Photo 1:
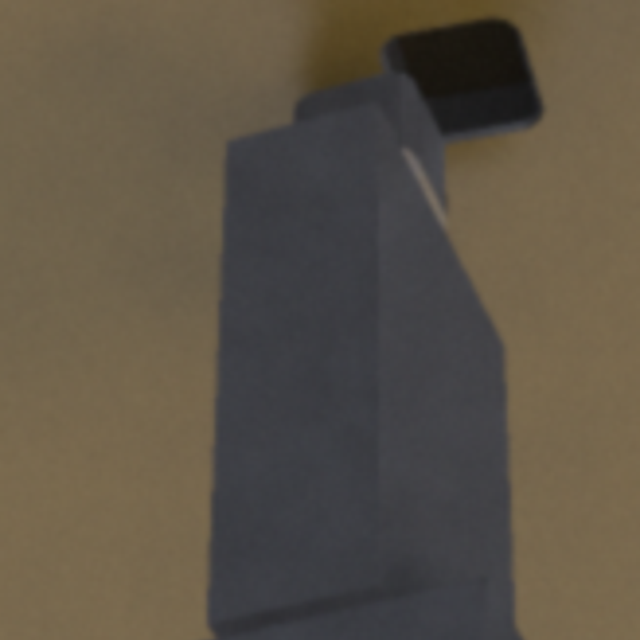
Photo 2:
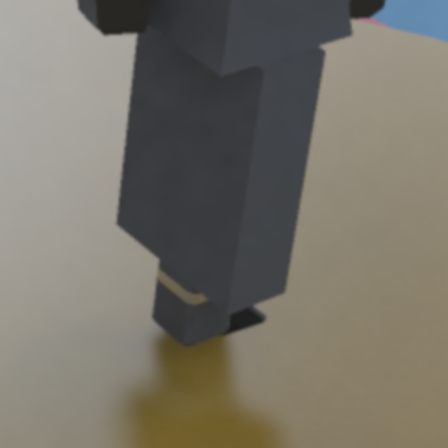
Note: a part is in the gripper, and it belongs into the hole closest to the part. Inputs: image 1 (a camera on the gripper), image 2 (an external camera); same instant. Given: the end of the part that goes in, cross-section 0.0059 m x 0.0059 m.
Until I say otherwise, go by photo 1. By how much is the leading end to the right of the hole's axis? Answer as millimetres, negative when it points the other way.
-4
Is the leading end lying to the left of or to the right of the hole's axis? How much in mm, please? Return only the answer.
left, 4 mm
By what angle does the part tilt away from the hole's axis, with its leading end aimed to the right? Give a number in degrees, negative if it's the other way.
-4
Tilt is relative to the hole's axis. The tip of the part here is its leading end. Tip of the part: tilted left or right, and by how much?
Left by 4°
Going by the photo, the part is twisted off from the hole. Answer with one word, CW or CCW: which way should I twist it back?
CW
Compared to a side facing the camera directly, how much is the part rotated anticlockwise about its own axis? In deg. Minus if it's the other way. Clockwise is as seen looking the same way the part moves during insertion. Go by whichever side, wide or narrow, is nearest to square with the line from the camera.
20
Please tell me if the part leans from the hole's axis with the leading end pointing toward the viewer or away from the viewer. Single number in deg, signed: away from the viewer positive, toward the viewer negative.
-7
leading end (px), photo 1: (369, 122)
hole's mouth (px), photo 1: (462, 82)
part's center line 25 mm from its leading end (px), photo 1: (370, 552)
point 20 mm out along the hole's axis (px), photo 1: (444, 376)
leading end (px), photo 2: (190, 324)
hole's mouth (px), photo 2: (224, 314)
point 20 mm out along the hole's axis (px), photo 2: (229, 130)
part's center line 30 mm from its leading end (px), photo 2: (227, 53)
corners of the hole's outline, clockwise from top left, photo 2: (180, 309), (232, 292), (268, 319), (216, 336)
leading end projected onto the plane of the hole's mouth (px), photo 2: (189, 330)
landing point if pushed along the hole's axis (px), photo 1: (370, 112)
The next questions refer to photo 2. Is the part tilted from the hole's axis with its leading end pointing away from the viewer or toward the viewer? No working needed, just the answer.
away
